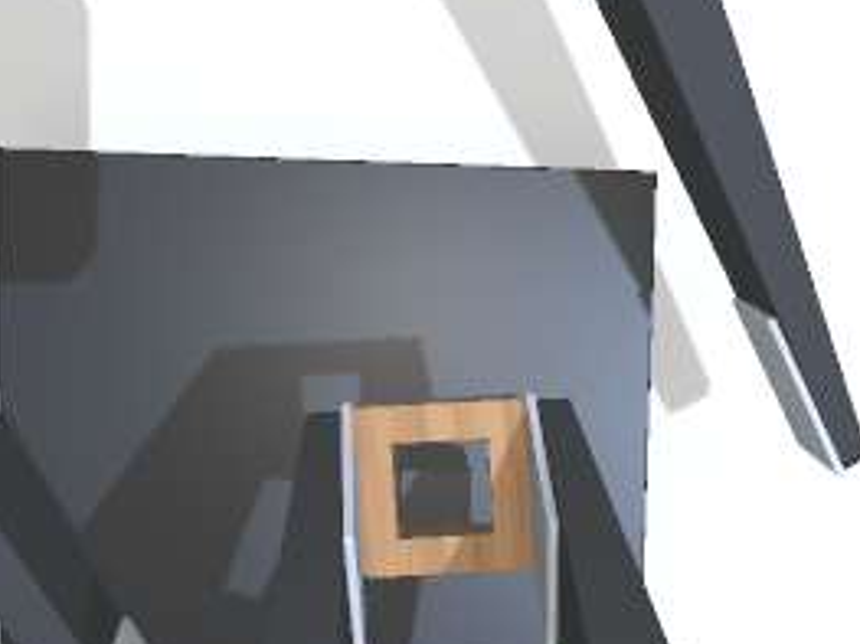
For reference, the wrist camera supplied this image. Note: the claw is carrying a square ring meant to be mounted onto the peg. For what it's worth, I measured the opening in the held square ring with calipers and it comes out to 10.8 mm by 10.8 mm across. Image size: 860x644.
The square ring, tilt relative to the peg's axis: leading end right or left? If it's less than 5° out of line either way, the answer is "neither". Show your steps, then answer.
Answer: Leading end at (443, 479)
10 mm back along its center line: (442, 491)
If it were straight, that would be at (445, 489)
The difference has a component of 2.3 px left
At about 9.06 px/mm, that's 2.3 / 9.06 = 0.3 mm
Its back end leans asin(0.3 / 10) = 2° that way, so its leading end points right
Final answer: neither
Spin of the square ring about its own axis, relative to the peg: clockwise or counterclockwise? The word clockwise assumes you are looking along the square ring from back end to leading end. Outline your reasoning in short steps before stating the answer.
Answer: Across its leading end, its midline runs from (361, 484) to (525, 474)
Matched to the peg, that would run from (361, 478) to (525, 481)
So it's rolled about 5° counterclockwise
Final answer: Counterclockwise
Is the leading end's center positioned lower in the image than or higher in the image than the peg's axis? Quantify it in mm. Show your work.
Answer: Leading end at (443, 479), peg at (436, 506)
Gap along the axis ≈ 15.4 mm
Pushed straight on, it lands at (441, 465)
Its miss has a component of 40.3 px up in the image
Scale that way ≈ 7.8 px/mm
Offset = 40.3 / 7.8 = 5.2 mm
Final answer: 5.2 mm higher
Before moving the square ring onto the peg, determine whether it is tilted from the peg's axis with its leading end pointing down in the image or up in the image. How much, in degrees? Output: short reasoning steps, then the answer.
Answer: Leading end at (443, 479)
10 mm back along its center line: (442, 491)
If it were straight, that would be at (445, 489)
The difference has a component of 1.6 px down in the image
At about 8.96 px/mm, that's 1.6 / 8.96 = 0.2 mm
Its back end leans asin(0.2 / 10) = 1° that way, so its leading end points up in the image
Final answer: 1° up
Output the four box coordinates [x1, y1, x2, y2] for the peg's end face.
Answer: [400, 470, 471, 540]
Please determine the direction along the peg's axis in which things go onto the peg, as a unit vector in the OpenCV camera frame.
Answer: [-0.10, -0.11, 0.99]
